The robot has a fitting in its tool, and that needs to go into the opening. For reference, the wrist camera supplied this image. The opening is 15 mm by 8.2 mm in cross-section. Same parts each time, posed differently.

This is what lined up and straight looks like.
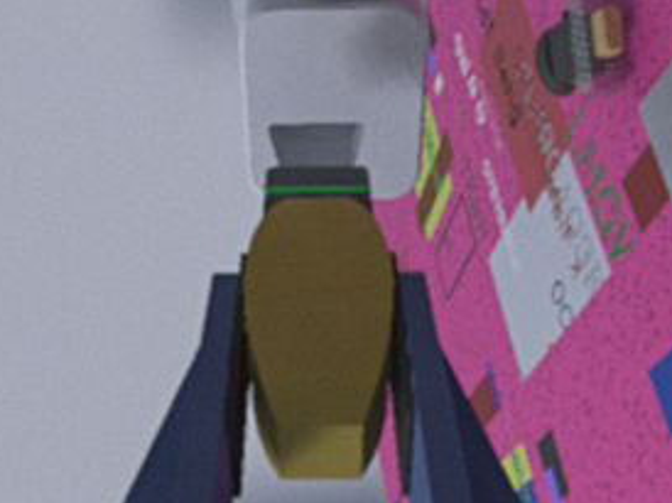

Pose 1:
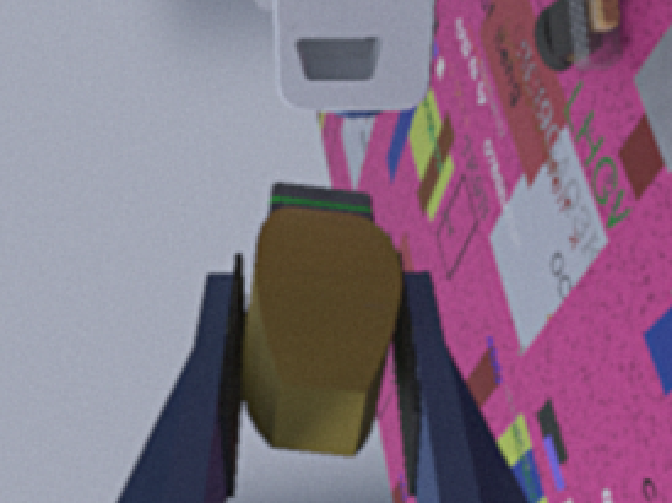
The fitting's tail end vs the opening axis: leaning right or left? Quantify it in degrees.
0°
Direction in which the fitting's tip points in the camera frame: [0.02, -0.43, 0.90]

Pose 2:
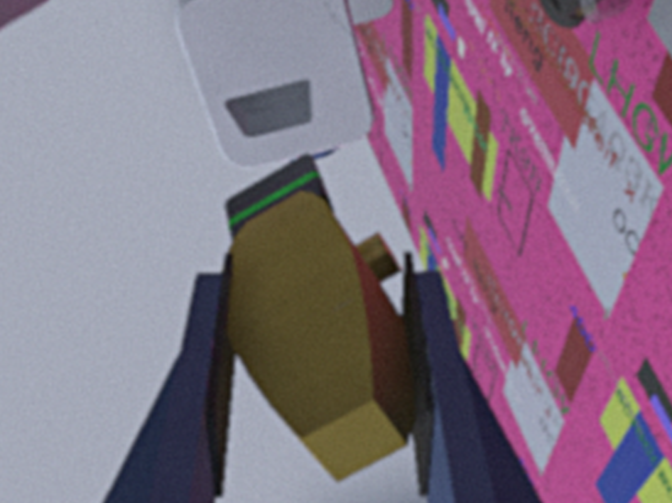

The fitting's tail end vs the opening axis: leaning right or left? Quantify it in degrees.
7° right
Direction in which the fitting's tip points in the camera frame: [-0.17, -0.53, 0.83]
